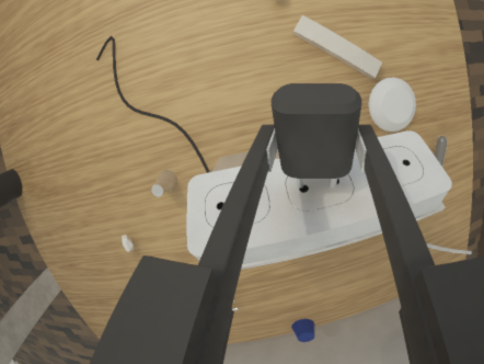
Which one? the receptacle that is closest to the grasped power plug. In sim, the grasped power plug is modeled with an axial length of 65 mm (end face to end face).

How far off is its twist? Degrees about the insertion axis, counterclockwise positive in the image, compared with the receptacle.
-16
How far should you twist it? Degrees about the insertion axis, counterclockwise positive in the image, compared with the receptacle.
+16
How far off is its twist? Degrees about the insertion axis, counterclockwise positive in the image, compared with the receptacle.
-16
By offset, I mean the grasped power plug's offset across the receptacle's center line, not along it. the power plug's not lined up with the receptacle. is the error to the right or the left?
to the left
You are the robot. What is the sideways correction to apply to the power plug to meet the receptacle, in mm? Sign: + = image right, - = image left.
+1.8 mm
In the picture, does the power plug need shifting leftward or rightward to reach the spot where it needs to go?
It needs shifting rightward.
